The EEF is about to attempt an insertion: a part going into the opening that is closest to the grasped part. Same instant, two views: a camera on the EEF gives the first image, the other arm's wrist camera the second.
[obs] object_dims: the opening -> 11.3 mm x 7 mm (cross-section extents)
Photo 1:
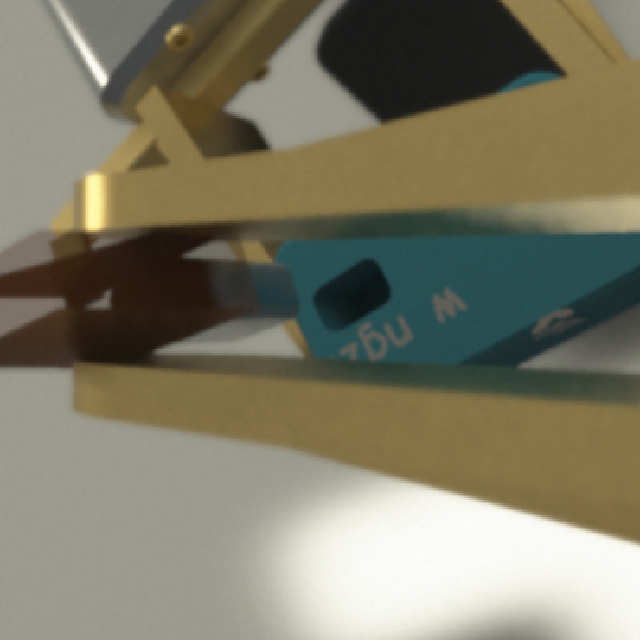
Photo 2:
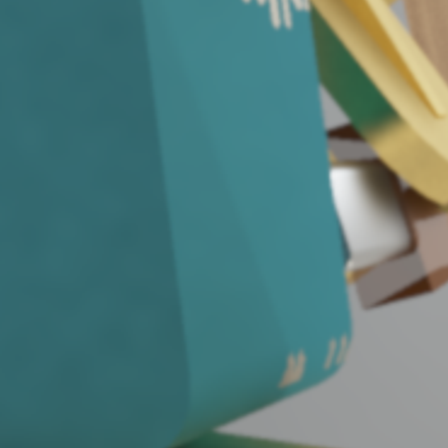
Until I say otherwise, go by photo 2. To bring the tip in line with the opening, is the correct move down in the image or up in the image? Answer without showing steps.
down

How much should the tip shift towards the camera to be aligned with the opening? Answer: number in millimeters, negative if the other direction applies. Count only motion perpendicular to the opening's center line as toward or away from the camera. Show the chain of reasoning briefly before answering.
Photo 2: tip at (309, 223), opening at (199, 264)
Photo 1: tip at (257, 303), opening at (351, 296)
Let g be the gap along the axis, d the offset away from photo 2's camera, and s the offset downward in photo 2
s ≈ -1.8 mm
In photo 2 it looks 11.3 mm out along the axis: 0.47 g - 0.88 d - 0.02 s = 11.3
In photo 1 it looks 1.0 mm across the axis (down is positive): 0.9 d + 0.43 s = 1.0
Solving: g = 27.7 mm, d = 2.0 mm
Final answer: 2.0

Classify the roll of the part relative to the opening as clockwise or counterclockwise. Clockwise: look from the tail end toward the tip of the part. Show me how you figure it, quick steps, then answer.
Across its tip, its midline runs from (293, 171) to (325, 275)
Matched to the opening, that would run from (302, 169) to (316, 276)
So it's rolled about 10° clockwise
Final answer: clockwise

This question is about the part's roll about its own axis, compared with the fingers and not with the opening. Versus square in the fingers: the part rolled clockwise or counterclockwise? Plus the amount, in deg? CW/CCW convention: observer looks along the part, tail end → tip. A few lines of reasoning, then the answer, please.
Across its tip, its midline runs from (293, 171) to (325, 275)
Square in the fingers, that would run from (278, 179) to (341, 267)
So it's rolled about 20° counterclockwise
Final answer: 20° counterclockwise
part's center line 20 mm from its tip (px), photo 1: (148, 303)
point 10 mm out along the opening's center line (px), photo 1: (315, 295)
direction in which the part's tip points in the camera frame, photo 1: [0.64, -0.01, 0.77]
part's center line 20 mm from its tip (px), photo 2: (381, 210)
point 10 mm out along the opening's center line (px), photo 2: (253, 253)
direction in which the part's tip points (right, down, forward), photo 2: [-0.57, 0.00, -0.82]
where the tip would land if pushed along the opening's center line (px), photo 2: (174, 247)
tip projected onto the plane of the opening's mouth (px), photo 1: (367, 303)
